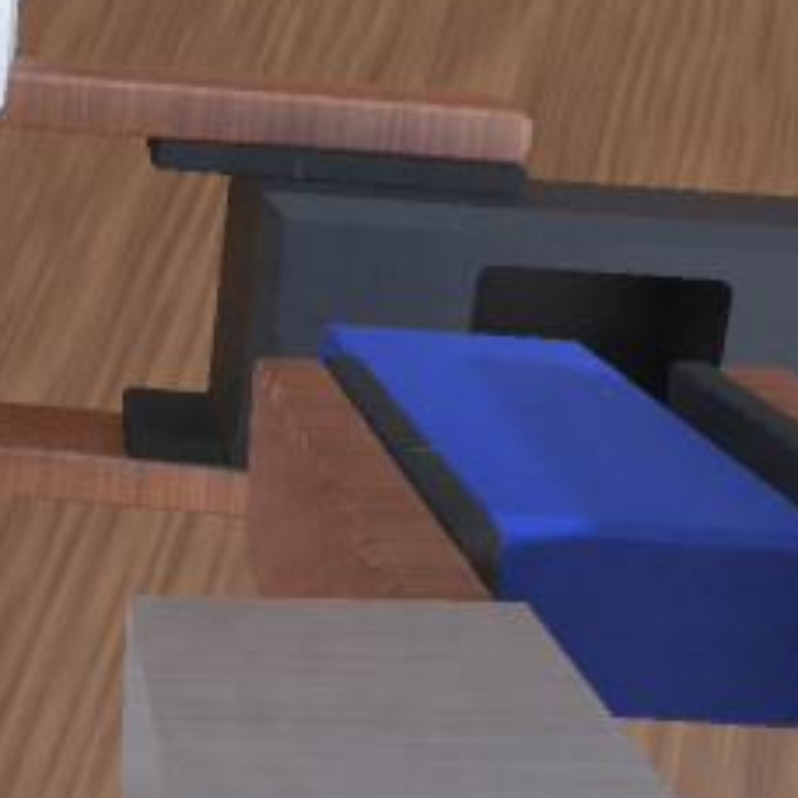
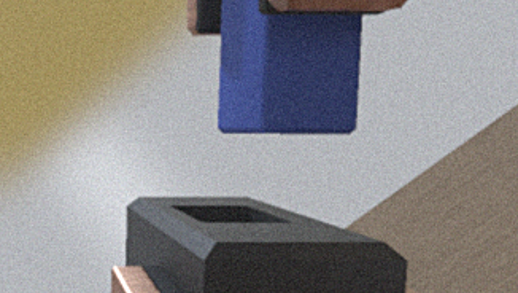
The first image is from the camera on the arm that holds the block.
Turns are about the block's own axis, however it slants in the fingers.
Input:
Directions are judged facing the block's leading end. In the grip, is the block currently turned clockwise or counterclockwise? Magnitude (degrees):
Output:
Counterclockwise, 4°
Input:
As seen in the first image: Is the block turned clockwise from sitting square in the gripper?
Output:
Yes
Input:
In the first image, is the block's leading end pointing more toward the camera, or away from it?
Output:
Away
